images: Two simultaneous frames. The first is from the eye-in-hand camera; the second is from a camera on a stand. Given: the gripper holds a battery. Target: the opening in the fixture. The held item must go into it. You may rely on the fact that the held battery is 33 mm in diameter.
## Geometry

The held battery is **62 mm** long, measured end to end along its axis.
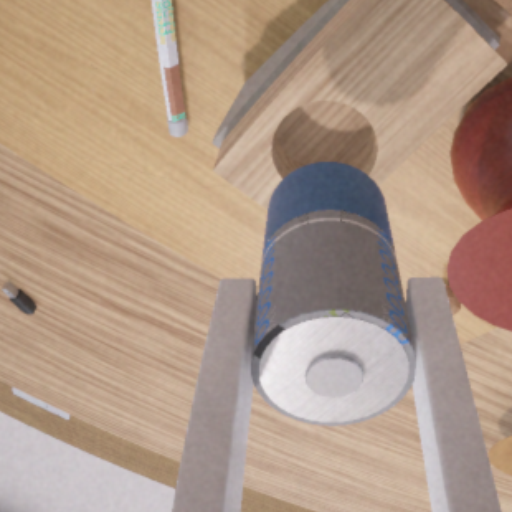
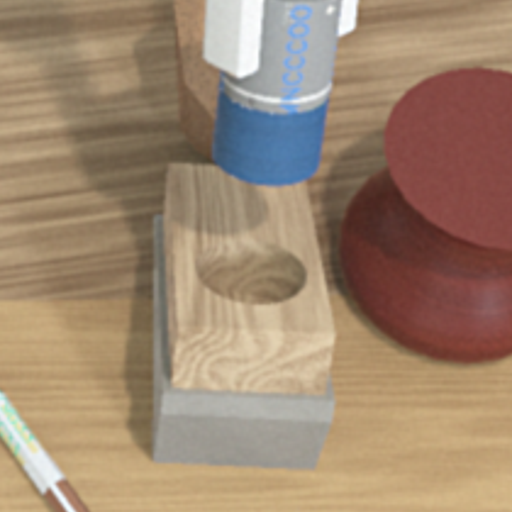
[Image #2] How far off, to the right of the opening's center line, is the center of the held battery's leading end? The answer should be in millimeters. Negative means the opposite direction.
0.0
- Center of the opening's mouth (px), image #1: (324, 150)
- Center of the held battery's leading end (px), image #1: (327, 214)
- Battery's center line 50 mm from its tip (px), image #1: (332, 336)
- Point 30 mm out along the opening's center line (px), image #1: (326, 193)
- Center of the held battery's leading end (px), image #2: (265, 158)
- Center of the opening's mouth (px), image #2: (251, 270)
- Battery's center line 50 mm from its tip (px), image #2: (283, 11)
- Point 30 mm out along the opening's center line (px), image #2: (260, 191)
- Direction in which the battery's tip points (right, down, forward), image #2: [-0.05, 0.87, 0.50]
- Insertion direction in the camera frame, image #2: [-0.06, 0.87, 0.50]
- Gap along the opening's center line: 42.2 mm
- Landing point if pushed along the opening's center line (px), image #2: (251, 270)
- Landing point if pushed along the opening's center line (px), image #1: (325, 150)
